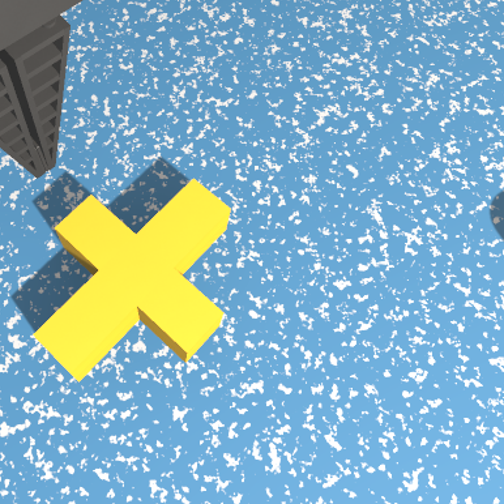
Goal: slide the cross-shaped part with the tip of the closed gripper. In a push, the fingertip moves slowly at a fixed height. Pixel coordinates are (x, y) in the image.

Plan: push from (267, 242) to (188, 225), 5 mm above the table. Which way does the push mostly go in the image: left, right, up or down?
left

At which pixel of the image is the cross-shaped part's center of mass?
(137, 277)

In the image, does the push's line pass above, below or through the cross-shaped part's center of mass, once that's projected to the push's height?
Above it

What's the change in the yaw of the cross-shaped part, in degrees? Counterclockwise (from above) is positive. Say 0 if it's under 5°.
23
